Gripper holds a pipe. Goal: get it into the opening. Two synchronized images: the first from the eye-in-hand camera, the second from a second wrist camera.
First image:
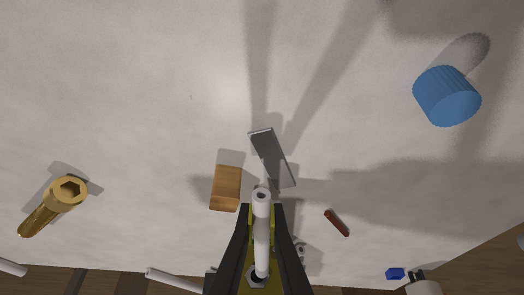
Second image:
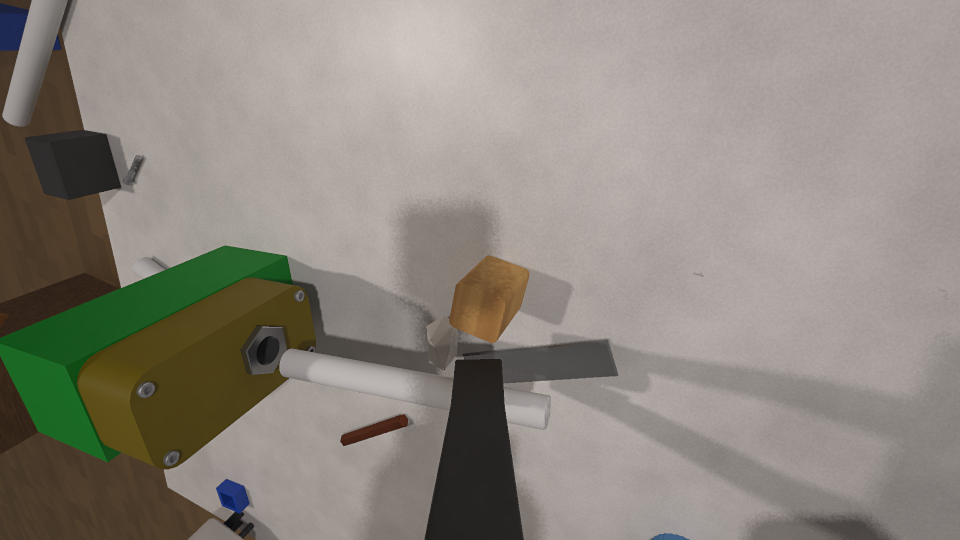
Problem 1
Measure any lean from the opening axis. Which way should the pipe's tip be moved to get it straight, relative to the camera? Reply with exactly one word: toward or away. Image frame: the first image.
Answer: away
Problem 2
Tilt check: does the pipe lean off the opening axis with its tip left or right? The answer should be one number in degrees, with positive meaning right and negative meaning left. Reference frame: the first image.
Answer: 1
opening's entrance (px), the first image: (257, 275)
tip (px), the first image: (261, 271)
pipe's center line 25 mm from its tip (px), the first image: (261, 257)
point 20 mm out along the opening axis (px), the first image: (257, 267)
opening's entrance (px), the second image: (268, 350)
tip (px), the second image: (289, 362)
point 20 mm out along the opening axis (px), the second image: (307, 360)
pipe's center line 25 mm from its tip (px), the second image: (343, 373)
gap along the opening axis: 9.3 mm
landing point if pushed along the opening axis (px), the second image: (271, 357)
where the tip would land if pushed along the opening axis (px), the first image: (261, 275)
